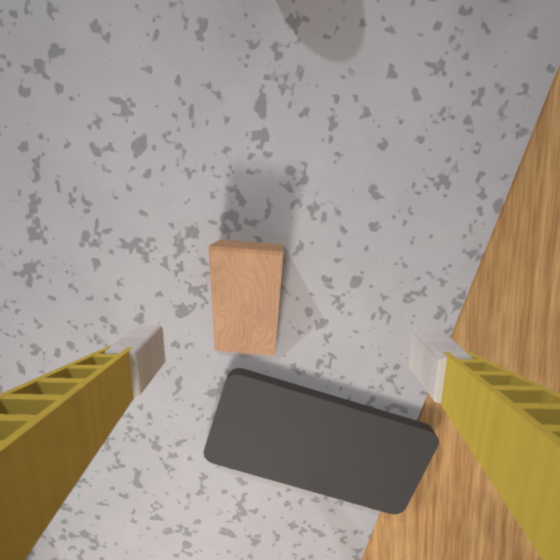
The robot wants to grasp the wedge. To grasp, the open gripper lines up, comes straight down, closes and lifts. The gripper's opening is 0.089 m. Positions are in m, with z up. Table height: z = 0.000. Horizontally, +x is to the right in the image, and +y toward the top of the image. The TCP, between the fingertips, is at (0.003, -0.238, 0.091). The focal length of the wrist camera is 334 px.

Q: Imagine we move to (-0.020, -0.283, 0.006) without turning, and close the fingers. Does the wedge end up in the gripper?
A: No.
